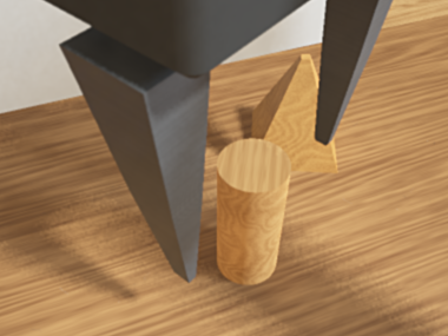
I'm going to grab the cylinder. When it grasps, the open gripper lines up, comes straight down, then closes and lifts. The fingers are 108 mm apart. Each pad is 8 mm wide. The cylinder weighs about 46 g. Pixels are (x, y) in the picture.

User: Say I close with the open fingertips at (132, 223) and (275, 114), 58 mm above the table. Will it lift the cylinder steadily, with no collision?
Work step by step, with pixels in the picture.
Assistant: Way in: clear.
Between the pads: nothing. They close 8 mm to the side of it.
Answer: No.
